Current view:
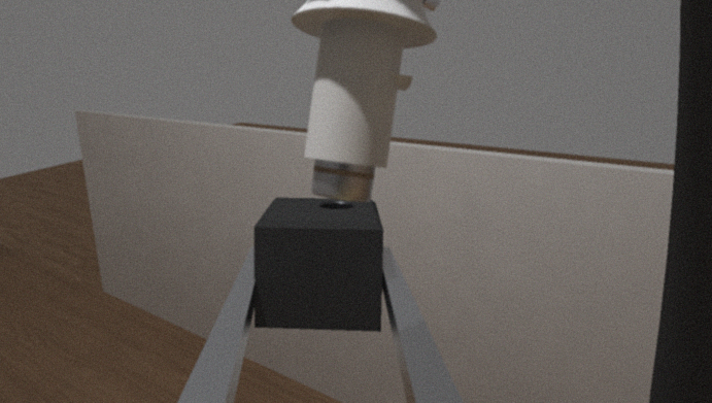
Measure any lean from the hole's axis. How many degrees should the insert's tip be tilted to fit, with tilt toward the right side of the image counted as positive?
7°

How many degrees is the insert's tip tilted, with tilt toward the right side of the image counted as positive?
-7°

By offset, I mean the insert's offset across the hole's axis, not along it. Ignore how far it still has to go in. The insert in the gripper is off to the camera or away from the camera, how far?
To the camera, 77.0 mm.

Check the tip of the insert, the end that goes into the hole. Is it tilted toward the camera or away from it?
Toward the camera

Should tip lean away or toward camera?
away

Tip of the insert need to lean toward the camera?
No

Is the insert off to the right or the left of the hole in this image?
The right

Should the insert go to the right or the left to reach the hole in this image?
The left
